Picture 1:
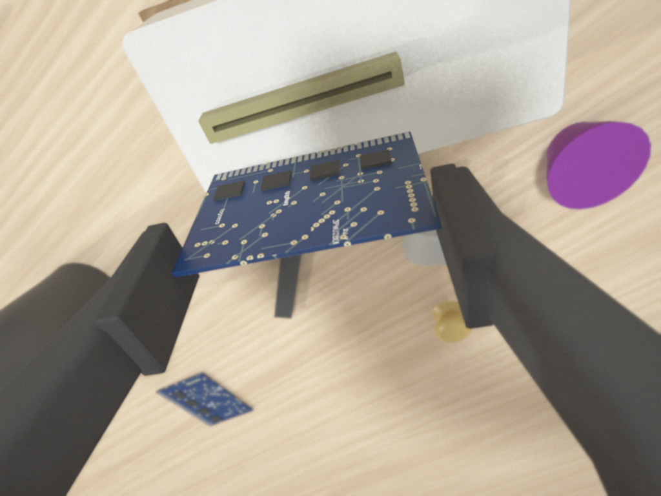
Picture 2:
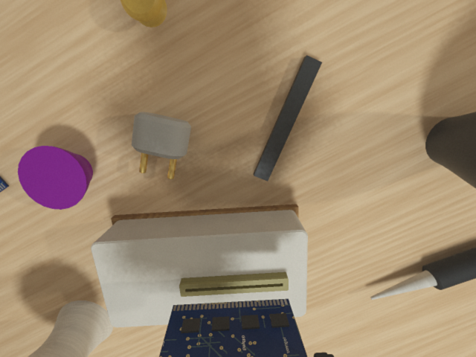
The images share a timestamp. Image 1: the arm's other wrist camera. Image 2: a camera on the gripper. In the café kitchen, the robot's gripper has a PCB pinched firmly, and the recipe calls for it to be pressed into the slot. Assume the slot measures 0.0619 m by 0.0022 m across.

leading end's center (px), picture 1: [309, 155]
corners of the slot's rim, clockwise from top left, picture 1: [212, 126], [389, 71], [391, 78], [215, 132]
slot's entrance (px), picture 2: [234, 287]
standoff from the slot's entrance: 20.6 mm
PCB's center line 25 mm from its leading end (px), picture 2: [232, 350]
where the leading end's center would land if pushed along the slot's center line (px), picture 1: [309, 127]
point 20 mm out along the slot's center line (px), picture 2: [233, 315]
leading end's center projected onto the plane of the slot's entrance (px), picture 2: [232, 275]

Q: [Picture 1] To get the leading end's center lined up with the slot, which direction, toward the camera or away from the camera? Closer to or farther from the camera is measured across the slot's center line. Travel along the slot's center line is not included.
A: toward

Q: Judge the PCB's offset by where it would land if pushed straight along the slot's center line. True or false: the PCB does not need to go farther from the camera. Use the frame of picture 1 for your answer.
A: True
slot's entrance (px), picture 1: [299, 102]
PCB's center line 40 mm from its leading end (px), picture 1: [301, 238]
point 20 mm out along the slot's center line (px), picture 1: [298, 128]

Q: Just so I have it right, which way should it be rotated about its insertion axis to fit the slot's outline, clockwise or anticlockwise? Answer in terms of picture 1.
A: Anticlockwise
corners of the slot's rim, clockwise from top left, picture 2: [185, 289], [282, 283], [282, 286], [186, 292]
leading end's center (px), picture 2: [231, 302]

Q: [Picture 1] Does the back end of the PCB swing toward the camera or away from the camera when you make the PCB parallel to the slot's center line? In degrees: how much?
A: toward, 0.7°
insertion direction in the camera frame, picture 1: [-0.04, -0.63, 0.77]

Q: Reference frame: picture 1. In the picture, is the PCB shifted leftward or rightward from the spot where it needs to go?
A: It's shifted rightward.

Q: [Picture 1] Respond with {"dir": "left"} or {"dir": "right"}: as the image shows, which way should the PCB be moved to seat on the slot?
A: {"dir": "left"}

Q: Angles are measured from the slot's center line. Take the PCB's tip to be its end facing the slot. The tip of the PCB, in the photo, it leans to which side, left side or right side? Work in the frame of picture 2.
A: left

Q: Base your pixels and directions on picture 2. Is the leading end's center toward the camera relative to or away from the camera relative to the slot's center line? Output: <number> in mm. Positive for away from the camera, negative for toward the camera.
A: -8.9

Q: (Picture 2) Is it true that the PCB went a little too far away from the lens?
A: No
